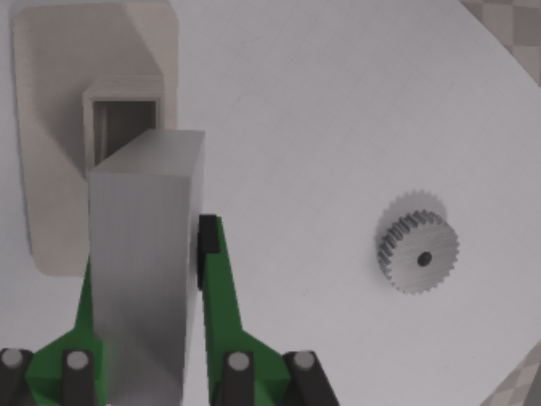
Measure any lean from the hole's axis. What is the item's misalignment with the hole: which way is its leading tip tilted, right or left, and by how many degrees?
Right, 7 degrees
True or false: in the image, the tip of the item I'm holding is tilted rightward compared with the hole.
True
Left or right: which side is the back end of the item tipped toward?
Left
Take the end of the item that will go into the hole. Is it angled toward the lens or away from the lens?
Away from the lens
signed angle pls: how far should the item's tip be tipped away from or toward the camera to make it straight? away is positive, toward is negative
-8°
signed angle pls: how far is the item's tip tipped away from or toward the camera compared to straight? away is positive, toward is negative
+8°
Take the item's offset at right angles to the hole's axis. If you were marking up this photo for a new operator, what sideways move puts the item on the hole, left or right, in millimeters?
Left, 20.9 mm
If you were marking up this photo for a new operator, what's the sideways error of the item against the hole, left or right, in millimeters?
Right, 20.9 mm
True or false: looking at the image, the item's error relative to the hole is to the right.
True
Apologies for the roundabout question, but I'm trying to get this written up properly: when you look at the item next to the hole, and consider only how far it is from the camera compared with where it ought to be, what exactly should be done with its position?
Move it closer to the camera
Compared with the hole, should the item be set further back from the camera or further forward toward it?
Further forward
